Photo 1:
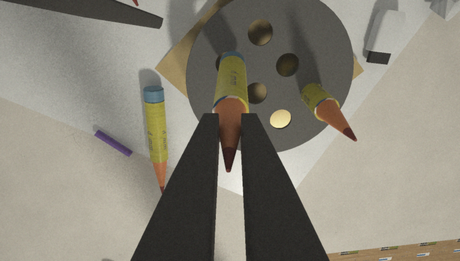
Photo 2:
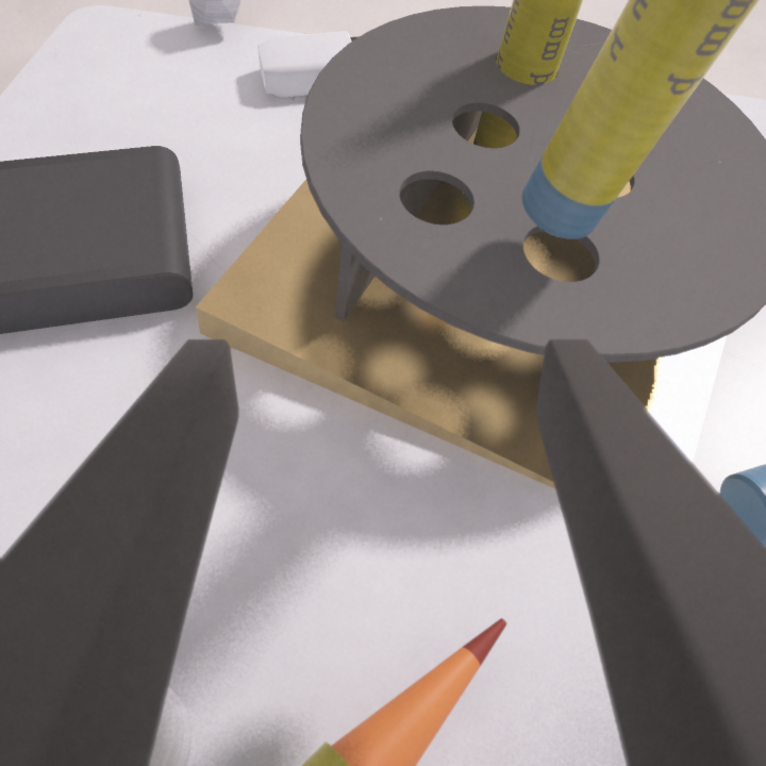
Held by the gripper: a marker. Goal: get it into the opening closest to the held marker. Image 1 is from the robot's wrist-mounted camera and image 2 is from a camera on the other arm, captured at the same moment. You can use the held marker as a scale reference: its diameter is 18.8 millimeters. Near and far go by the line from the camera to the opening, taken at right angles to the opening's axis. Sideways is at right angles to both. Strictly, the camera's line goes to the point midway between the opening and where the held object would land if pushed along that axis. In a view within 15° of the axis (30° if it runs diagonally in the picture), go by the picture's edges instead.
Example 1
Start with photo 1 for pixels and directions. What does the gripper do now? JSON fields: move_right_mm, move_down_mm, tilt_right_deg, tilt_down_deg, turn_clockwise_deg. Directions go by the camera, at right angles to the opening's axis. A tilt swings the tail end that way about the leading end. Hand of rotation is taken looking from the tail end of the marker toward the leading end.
{"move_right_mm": -3.0, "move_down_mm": 4.0, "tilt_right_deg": 5, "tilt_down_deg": -5, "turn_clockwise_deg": 0}
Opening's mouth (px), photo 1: (227, 64)
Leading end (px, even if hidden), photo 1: (232, 63)
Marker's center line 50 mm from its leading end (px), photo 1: (231, 91)
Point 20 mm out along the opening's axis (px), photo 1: (229, 71)
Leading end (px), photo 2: (557, 210)
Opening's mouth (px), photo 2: (561, 251)
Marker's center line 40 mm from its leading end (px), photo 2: (652, 62)
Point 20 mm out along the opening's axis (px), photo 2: (591, 190)
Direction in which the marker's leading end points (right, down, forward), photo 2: [-0.23, 0.48, 0.85]
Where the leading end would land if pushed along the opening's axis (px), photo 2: (542, 245)
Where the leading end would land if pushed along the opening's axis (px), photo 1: (231, 59)
